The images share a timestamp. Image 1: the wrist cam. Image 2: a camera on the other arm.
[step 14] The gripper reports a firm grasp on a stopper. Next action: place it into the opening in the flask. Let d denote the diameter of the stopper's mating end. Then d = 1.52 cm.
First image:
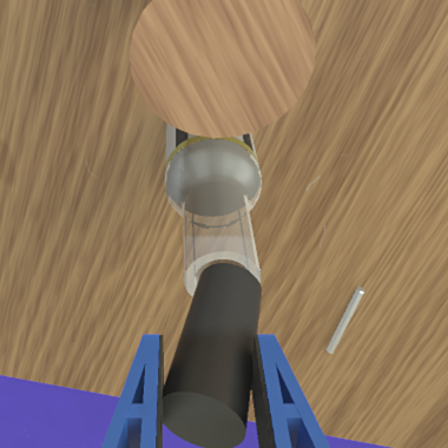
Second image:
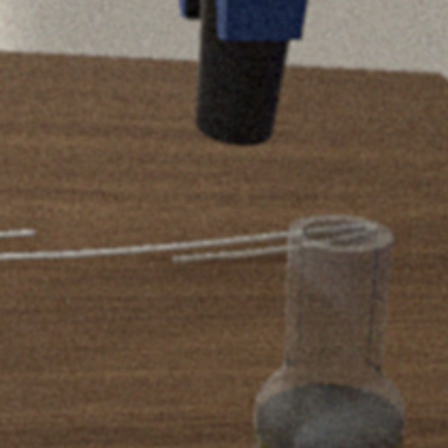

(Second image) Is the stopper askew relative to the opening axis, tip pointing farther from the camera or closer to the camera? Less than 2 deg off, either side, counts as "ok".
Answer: Farther
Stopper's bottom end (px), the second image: (234, 126)
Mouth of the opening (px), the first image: (222, 280)
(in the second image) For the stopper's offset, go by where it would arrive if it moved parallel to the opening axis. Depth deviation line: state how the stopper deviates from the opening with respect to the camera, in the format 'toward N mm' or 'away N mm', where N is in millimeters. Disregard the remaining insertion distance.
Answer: toward 9.9 mm
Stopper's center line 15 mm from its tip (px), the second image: (243, 48)
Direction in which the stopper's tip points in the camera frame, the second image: [-0.22, 0.74, 0.63]
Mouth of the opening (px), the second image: (341, 232)
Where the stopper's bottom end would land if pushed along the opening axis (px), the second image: (234, 245)
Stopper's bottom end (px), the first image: (230, 286)
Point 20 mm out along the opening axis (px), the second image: (346, 137)
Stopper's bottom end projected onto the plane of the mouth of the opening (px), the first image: (222, 216)
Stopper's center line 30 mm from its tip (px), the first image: (200, 421)
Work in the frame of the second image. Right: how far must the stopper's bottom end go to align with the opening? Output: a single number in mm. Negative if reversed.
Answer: 21.4
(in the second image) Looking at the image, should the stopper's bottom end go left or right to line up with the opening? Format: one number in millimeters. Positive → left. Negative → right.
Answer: -21.4
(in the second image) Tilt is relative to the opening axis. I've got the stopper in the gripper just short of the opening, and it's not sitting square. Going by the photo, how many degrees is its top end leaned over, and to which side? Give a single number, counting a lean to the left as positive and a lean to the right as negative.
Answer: -7°
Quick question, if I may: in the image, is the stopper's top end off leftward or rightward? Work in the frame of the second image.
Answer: It is off 7° rightward.
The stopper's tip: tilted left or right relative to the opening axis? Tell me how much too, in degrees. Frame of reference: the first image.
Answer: Right, 15 deg
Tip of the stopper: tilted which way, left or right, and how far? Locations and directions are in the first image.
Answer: 15° to the right
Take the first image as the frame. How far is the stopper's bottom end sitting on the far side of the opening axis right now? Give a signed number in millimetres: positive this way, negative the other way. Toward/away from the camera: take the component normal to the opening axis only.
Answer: -23.5
